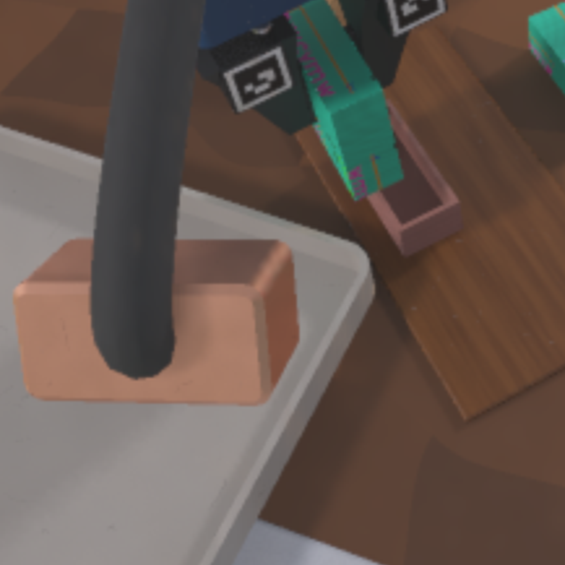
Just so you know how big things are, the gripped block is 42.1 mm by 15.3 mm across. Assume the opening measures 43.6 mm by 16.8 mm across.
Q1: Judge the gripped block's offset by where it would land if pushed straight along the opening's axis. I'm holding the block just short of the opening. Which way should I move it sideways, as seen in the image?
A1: Right.
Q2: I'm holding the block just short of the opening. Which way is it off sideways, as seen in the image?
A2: Left.
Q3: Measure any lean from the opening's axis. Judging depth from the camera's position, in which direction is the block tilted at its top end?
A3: Toward the camera's position
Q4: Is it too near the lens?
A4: No
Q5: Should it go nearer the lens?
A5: Yes
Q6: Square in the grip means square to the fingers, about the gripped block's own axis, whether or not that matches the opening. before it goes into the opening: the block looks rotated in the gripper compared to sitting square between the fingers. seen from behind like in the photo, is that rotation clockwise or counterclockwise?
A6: clockwise
